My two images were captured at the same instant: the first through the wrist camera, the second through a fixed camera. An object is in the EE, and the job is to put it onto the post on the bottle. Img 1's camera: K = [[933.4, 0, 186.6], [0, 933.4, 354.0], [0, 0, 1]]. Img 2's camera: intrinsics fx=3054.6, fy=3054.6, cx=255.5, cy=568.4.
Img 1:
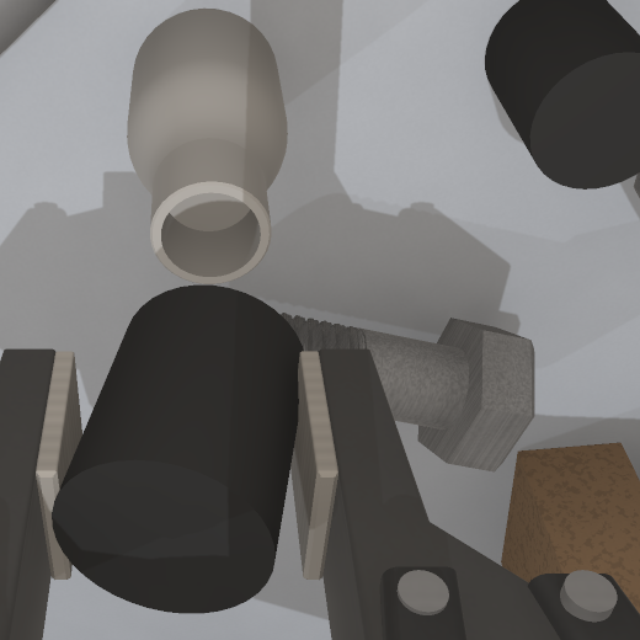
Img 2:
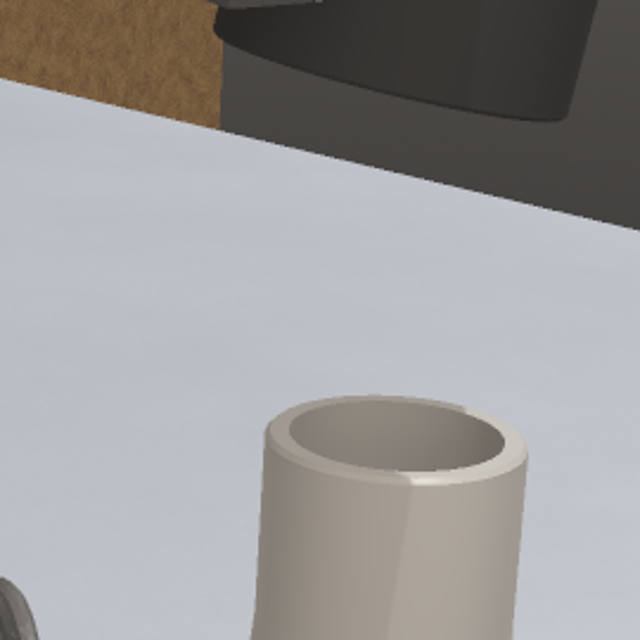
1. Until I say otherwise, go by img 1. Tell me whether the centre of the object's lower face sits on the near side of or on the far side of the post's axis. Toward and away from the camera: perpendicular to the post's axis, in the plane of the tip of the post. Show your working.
Img 1: leading end at [214, 360], post at [210, 236]
Img 2: leading end at [389, 75], post at [396, 435]
Let g be the gap along the axis, d the offset away from img 1's camera, and s the offset to the right in img 1
s ≈ -0.1 mm
In img 1 it looks 16.6 mm out along the axis: 0.55 g + 0.84 d = 16.6
In img 2 it looks 24.4 mm out along the axis: 0.95 g + 0.24 d - 0.21 s = 24.4
Solving: g = 24.8 mm, d = 3.5 mm
Answer: far side
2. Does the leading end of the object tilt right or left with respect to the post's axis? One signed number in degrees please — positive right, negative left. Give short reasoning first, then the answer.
Leading end at [214, 360]
30 mm back along its center line: [165, 529]
If it were straight, that would be at [220, 537]
The difference has a component of 54.6 px left
At about 9.06 px/mm, that's 54.6 / 9.06 = 6.0 mm
Its rear end leans asin(6.0 / 30) = 12° that way, so its leading end points right
Answer: 12
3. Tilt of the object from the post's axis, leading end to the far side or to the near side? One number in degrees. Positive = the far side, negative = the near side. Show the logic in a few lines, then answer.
If it were straight, the object would be seen about 41° from end-on
It's seen about 40° from end-on
Its rear end leans 41 - 40 = 1° to the near side, so its leading end points to the far side
Answer: 1
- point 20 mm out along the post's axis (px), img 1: [213, 317]
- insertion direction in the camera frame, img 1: [0.00, -0.65, 0.76]
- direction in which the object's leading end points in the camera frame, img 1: [0.20, -0.62, 0.76]
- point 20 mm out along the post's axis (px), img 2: [416, 156]
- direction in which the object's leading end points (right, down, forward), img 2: [-0.23, 0.94, 0.26]
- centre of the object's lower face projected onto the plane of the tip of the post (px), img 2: [366, 420]
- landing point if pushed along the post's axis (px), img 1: [210, 256]
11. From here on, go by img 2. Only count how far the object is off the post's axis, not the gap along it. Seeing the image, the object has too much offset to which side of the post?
The left
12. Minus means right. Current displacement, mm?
2.2 mm
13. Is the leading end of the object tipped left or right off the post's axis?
left
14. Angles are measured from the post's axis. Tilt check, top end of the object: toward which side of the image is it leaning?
Right
